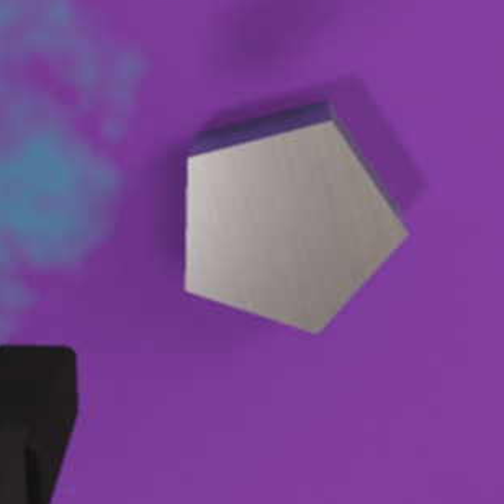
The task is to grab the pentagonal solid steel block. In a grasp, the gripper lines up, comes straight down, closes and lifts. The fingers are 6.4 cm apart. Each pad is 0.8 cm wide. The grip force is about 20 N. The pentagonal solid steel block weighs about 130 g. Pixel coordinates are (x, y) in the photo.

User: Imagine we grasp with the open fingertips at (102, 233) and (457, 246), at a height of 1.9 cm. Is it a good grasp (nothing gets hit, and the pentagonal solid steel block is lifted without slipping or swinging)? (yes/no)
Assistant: no
